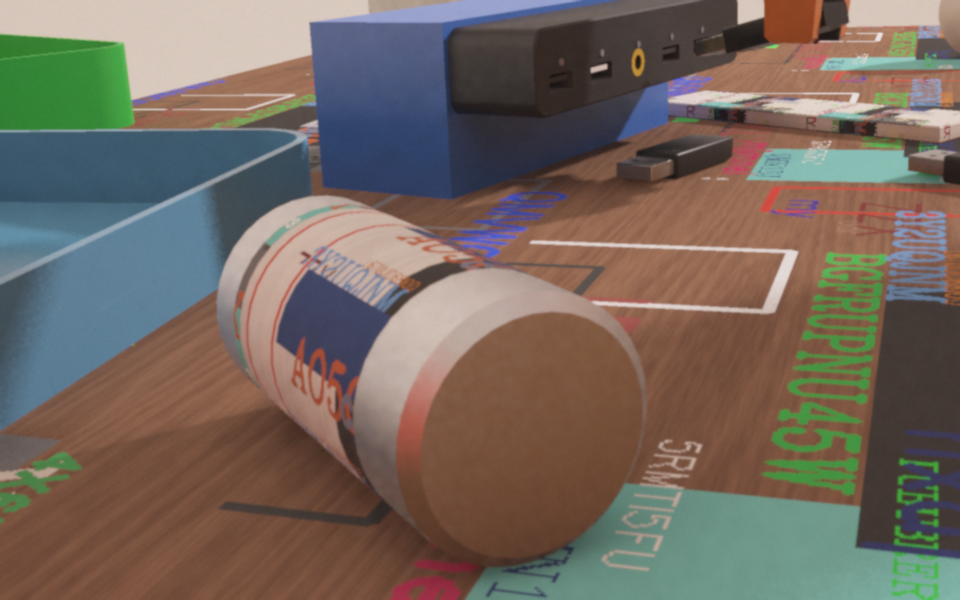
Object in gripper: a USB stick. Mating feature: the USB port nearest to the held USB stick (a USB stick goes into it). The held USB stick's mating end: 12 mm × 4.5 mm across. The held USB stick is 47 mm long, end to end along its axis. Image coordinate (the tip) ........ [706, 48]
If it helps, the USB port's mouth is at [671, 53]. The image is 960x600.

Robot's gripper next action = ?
Swing the USB stick's back end 13° down in the image and 15° farther from the camera, pivoting on its tip. Turn it 4° counterclockwise, as seen from its back end. Shift the USB stick 2 mm down in the image and 3 mm closer to the camera. Then guide it straight in.

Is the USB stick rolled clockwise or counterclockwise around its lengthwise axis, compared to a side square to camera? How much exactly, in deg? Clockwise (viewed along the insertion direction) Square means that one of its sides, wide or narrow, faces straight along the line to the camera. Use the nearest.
6° clockwise

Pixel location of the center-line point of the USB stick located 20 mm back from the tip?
[758, 34]

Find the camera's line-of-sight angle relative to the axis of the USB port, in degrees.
65

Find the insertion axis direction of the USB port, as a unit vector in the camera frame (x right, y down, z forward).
[-0.83, -0.12, 0.54]

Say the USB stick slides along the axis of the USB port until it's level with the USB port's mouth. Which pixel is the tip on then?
[675, 48]

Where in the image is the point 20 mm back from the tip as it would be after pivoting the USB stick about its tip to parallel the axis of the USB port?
[767, 49]

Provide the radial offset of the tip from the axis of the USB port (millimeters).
4
